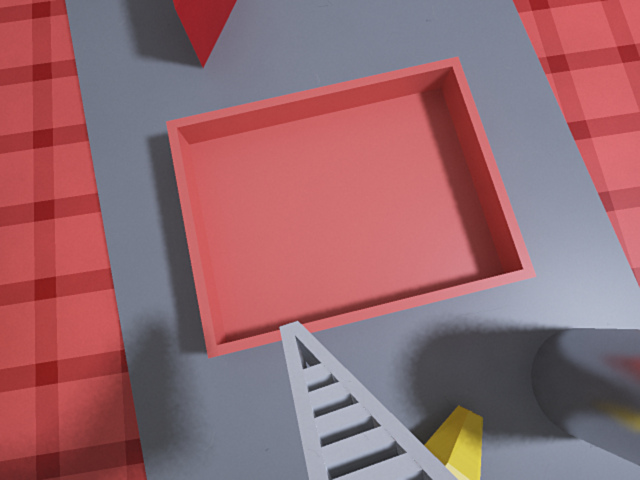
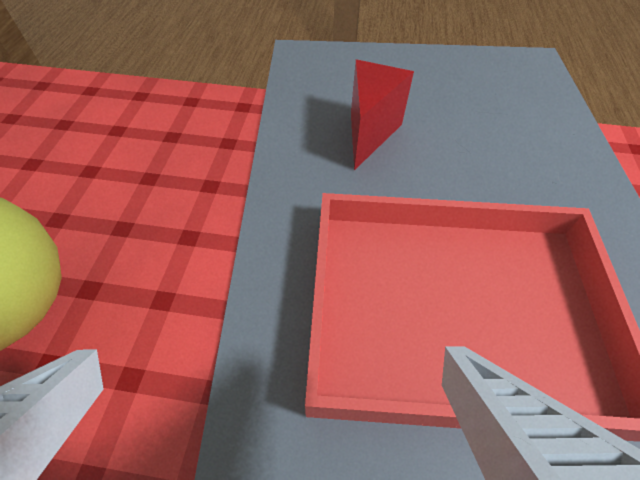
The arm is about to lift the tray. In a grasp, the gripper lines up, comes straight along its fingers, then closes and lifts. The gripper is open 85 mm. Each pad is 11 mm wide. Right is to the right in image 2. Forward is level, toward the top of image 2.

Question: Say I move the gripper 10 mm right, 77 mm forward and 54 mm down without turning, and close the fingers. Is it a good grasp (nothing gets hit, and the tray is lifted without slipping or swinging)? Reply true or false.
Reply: true
